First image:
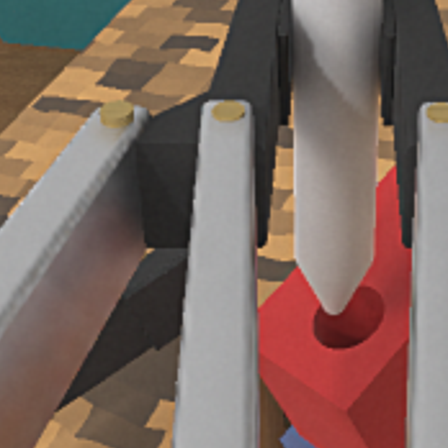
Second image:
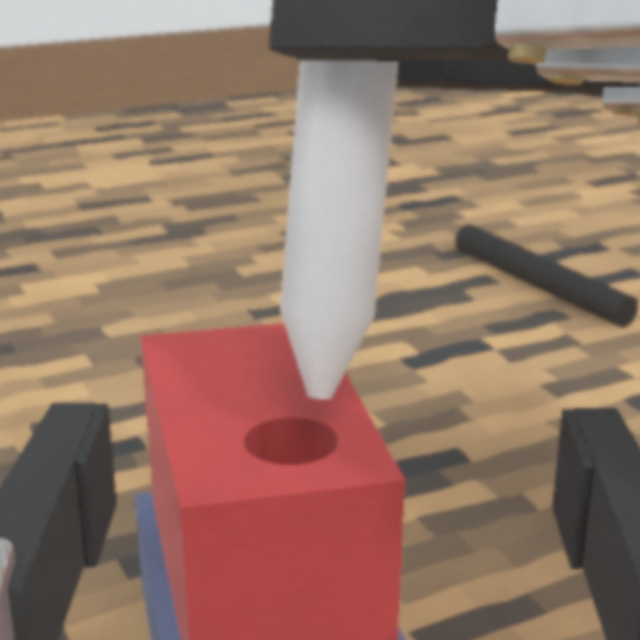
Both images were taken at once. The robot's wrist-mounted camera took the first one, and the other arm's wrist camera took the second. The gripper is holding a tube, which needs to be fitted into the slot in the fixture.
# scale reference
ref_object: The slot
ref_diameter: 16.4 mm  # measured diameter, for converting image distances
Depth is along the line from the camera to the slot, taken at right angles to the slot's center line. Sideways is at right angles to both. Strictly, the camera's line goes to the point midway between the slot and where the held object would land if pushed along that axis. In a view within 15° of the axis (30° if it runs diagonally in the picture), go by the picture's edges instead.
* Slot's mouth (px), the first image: (348, 316)
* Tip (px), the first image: (334, 307)
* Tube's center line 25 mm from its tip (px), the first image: (335, 209)
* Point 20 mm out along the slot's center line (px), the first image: (314, 255)
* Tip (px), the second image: (319, 397)
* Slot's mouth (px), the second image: (291, 440)
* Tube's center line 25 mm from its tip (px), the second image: (333, 246)
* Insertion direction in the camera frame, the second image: [-0.02, 0.87, 0.49]
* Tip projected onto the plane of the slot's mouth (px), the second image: (319, 448)
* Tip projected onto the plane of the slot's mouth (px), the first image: (350, 337)
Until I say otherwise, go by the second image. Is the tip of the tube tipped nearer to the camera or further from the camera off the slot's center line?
Nearer
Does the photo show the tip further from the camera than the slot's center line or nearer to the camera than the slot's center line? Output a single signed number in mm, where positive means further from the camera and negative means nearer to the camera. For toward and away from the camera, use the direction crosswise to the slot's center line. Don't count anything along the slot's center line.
-2.6
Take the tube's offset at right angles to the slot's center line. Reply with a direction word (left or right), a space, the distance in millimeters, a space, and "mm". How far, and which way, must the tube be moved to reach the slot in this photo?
left 4.9 mm
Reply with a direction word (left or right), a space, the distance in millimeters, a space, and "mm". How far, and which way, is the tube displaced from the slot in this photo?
right 4.9 mm
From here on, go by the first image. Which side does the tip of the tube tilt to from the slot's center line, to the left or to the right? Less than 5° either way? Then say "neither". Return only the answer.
Left
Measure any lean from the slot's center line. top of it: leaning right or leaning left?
right
